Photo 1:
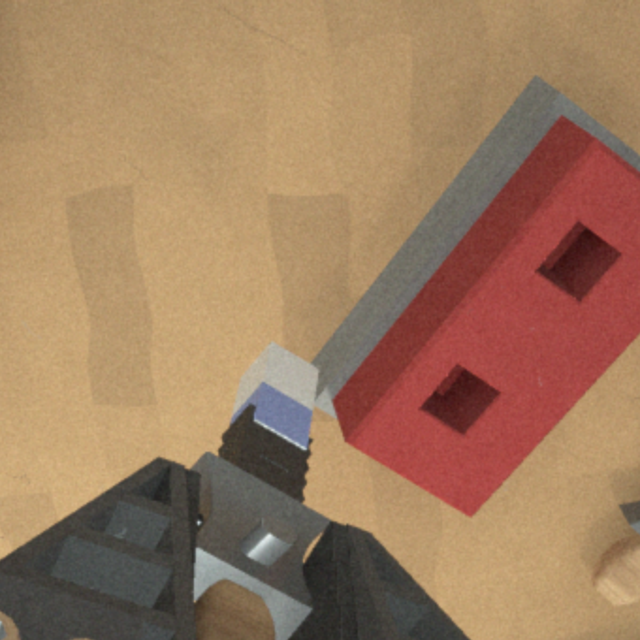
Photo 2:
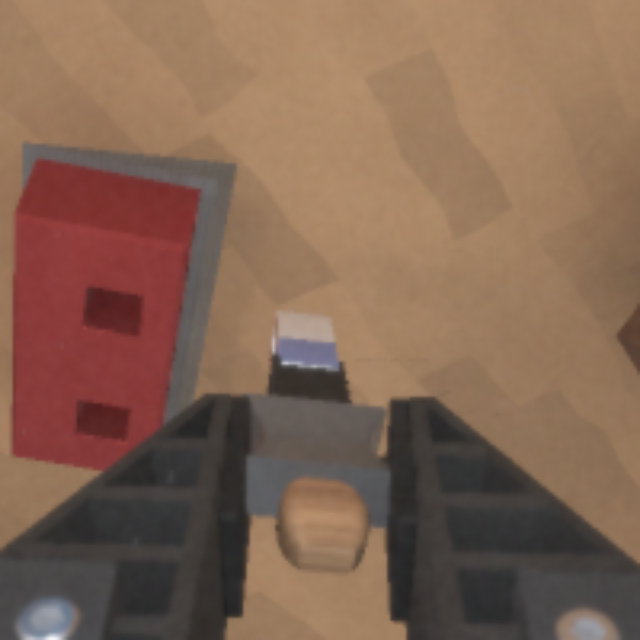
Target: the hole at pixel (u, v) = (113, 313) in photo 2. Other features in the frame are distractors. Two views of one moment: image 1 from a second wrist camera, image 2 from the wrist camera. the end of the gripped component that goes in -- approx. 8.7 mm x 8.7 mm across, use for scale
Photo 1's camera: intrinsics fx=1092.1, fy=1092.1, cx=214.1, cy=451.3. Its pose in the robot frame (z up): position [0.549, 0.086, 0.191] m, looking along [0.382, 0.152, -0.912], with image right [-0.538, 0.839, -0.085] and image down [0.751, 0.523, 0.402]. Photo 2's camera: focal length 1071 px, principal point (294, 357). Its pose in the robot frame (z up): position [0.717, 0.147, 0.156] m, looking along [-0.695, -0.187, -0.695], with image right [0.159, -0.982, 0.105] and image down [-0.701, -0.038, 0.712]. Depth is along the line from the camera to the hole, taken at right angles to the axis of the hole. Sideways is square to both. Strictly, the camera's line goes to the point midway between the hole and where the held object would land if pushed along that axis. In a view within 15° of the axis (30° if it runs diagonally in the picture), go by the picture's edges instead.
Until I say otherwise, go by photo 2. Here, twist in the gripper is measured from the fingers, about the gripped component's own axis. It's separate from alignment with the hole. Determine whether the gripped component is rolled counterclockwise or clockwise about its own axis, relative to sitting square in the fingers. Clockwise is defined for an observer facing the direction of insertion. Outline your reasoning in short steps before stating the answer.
Across its tip, its midline runs from (274, 333) to (324, 339)
Square in the fingers, that would run from (274, 337) to (324, 336)
So it's rolled about 8° clockwise
So: Clockwise
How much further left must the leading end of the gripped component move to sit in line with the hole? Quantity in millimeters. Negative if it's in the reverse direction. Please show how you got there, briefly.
Tip at (299, 336), hole at (113, 313)
Gap along the axis ≈ 8.0 mm
Pushed straight in, it lands at (302, 304)
Its miss has a component of 184.6 px right
Scale that way ≈ 5.9 px/mm
Offset = 184.6 / 5.9 = 31.3 mm
So: 31.3
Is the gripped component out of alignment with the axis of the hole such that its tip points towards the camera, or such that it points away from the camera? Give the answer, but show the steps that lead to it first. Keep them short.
Tip at (299, 336)
50 mm back along its center line: (321, 515)
If it were straight, that would be at (278, 599)
The difference has a component of 73.8 px towards the camera
At about 4.8 px/mm, that's 73.8 / 4.8 = 15.4 mm
Its back end leans asin(15.4 / 50) = 18° that way, so its tip points away from the camera
So: Away
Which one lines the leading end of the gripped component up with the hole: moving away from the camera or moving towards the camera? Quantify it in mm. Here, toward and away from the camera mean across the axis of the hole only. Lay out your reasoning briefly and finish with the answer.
Photo 2: tip at (299, 336), hole at (113, 313)
Photo 1: tip at (279, 371), hole at (461, 400)
Let g be the gap along the axis, d the offset away from photo 2's camera, and s the offset to the right in photo 2
s ≈ 31.3 mm
In photo 2 it looks -4.2 mm out along the axis: 0.69 g + 0.72 d - 0.09 s = -4.2
In photo 1 it looks -21.6 mm across the axis (right is positive): 0.91 d - 0.42 s = -21.6
Solving: g = 7.7 mm, d = -9.3 mm
So: Away, 9.3 mm
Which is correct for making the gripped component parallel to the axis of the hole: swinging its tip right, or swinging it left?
Right
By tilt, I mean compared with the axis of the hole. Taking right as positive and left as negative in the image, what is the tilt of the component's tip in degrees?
-3°
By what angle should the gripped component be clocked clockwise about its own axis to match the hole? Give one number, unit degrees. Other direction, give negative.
3
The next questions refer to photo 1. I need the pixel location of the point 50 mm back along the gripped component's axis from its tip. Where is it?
(230, 627)
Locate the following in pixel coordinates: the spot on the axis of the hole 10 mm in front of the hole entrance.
(476, 429)
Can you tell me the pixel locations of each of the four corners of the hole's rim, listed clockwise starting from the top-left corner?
(457, 364), (501, 393), (463, 435), (420, 408)
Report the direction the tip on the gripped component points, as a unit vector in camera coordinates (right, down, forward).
[0.16, -0.67, 0.73]
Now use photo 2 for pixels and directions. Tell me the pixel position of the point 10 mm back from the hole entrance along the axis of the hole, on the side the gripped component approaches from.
(102, 353)
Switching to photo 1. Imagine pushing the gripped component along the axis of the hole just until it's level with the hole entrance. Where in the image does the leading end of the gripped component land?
(274, 350)
